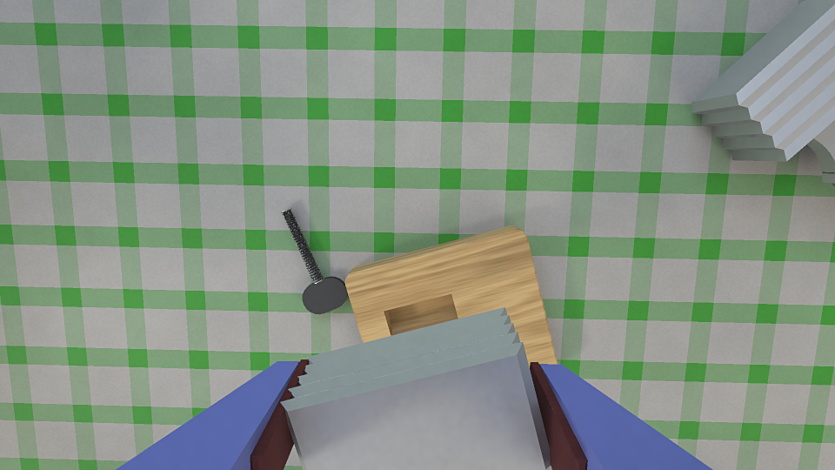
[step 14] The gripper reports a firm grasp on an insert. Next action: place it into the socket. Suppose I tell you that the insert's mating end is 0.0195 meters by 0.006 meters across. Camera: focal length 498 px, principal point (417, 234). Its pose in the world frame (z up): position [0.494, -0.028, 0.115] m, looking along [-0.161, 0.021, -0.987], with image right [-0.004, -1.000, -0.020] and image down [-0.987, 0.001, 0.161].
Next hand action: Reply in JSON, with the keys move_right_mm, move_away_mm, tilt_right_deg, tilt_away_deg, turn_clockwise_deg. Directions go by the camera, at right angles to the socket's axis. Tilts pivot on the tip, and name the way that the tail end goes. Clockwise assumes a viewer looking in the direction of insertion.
{"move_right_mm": -0.2, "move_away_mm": 0.0, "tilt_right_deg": 0, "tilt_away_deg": 0, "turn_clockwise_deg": 0}
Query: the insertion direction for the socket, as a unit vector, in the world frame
[0.00, 0.00, -1.00]
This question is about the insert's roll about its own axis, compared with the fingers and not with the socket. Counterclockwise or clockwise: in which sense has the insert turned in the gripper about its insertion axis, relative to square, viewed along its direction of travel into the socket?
Counterclockwise
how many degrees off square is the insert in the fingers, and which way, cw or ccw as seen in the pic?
16° ccw
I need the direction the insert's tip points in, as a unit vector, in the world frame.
[0.00, 0.00, -1.00]
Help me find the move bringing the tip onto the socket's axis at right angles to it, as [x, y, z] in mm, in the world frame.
[0.0, 0.2, 0.0]
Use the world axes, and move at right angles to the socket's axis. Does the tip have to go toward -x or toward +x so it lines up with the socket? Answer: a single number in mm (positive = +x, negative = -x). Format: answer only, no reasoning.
0.0
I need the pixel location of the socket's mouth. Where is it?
(421, 315)
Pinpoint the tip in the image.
(420, 337)
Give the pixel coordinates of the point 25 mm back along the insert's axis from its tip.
(419, 377)
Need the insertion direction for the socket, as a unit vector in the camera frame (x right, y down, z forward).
[0.02, -0.16, 0.99]
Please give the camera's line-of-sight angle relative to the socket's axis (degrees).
18
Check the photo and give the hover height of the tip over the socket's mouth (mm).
19.6
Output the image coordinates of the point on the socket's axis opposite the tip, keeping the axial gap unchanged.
(420, 338)
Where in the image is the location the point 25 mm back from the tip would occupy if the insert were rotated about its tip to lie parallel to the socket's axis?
(419, 377)
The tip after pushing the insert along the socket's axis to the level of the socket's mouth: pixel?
(421, 315)
